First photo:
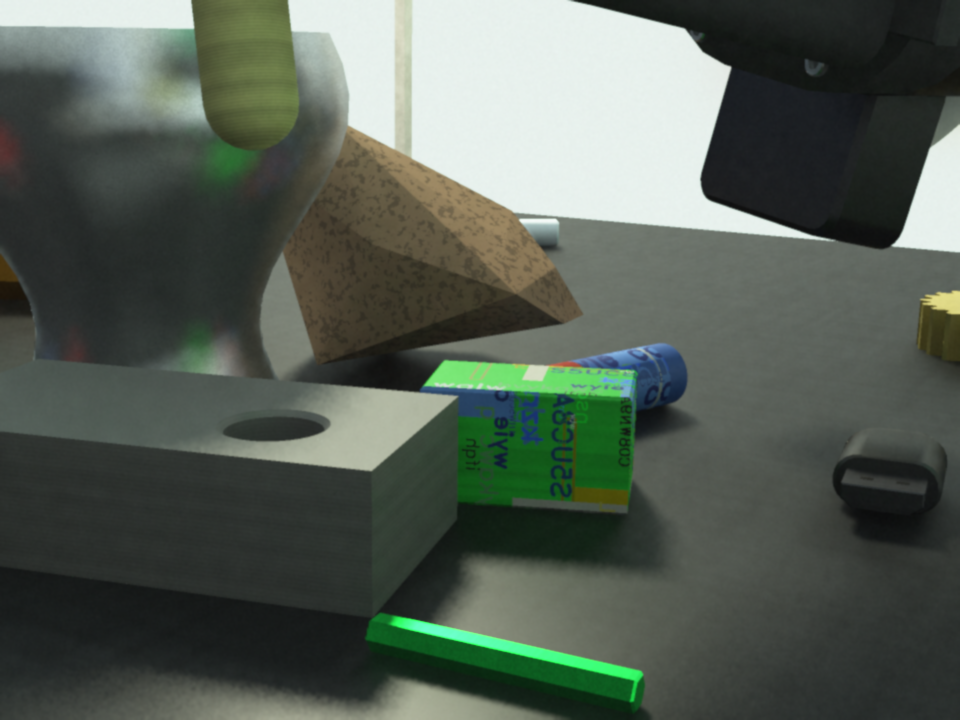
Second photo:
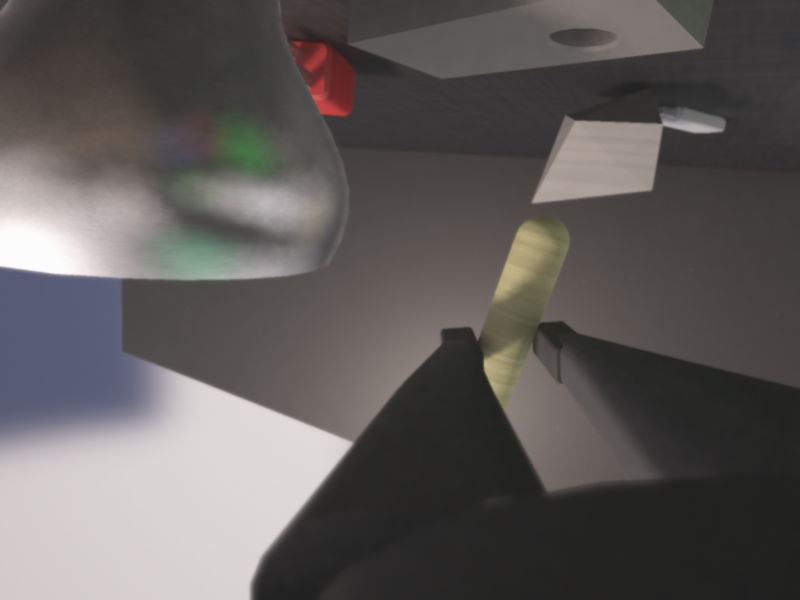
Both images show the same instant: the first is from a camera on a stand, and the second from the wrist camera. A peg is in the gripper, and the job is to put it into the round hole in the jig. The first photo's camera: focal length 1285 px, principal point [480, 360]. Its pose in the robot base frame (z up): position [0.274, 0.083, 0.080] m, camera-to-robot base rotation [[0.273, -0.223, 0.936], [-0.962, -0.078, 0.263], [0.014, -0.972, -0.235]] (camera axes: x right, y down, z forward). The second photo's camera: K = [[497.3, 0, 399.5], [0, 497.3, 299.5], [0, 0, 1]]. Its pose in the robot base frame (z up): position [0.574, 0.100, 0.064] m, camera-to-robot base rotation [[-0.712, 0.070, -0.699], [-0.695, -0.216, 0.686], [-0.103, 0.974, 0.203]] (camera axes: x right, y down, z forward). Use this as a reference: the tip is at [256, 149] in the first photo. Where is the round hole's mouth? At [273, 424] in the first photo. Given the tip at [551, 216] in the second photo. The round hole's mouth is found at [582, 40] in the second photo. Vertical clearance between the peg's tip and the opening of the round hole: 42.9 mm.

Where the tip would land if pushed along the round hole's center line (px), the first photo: [263, 426]
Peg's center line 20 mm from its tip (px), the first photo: [241, 13]
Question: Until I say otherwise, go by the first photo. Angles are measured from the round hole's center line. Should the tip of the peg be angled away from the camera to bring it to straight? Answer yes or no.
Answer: yes
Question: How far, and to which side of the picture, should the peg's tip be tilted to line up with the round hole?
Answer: 4.8° to the left
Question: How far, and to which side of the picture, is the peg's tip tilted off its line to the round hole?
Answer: 4.8° to the right
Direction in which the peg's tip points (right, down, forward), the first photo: [0.10, 0.99, 0.07]
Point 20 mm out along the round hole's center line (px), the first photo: [270, 299]
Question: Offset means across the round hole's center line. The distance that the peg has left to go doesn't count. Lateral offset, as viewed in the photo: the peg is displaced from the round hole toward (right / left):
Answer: Left
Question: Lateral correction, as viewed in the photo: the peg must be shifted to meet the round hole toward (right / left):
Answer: Right
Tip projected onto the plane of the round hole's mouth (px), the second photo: [579, 43]
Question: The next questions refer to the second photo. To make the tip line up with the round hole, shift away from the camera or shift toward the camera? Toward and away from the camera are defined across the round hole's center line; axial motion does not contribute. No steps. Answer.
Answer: Toward
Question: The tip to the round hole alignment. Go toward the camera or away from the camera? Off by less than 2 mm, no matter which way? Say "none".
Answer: none
